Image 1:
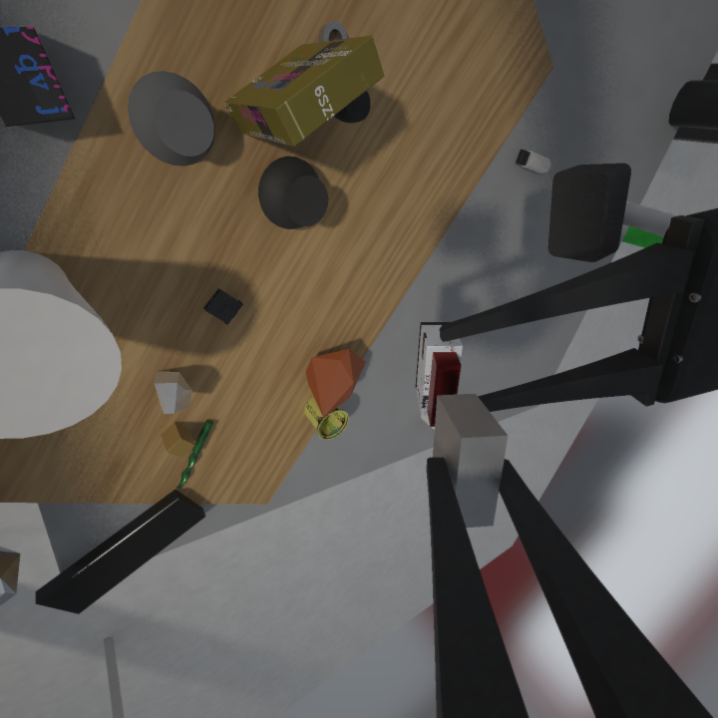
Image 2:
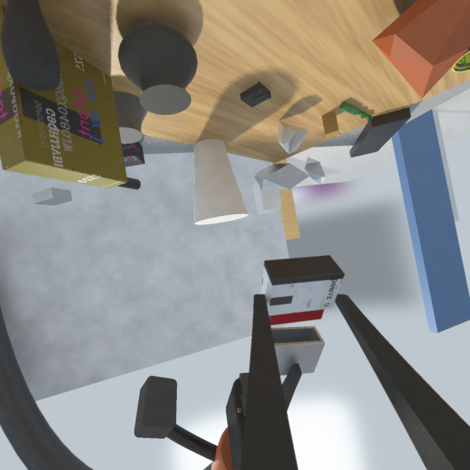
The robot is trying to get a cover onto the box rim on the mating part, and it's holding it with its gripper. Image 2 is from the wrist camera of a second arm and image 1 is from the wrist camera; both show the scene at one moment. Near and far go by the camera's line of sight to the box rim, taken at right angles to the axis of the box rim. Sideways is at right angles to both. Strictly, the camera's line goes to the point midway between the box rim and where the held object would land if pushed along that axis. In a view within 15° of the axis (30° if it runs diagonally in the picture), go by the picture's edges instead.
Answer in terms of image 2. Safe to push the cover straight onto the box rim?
Not yet. Tilt the cover's tail end 2.7 degrees right and 9.0 degrees away from the camera, pivoting on its leading end. Shift the cover 4.0 mm left and 2.4 mm toward the camera. Then slide it straight on.
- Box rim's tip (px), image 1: x=444, y=397
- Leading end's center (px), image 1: x=452, y=435
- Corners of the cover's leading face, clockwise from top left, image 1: x=436, y=395, x=475, y=393, x=465, y=472, x=430, y=474
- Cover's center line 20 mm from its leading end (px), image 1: x=468, y=466
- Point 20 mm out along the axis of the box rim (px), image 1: x=452, y=425
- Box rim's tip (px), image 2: x=292, y=315
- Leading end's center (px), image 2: x=294, y=335
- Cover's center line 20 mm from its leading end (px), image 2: x=288, y=355
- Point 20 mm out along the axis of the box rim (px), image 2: x=288, y=335
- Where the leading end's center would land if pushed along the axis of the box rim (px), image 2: x=299, y=314
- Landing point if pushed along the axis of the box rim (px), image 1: x=444, y=405
